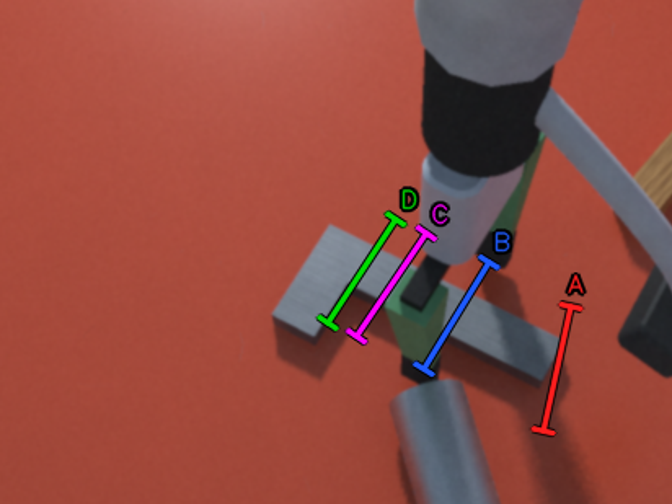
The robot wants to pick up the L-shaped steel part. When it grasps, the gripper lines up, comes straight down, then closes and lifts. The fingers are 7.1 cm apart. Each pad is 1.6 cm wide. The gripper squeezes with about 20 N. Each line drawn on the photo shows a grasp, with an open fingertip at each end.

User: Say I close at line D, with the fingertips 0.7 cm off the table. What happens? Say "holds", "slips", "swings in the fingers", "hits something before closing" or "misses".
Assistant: hits something before closing
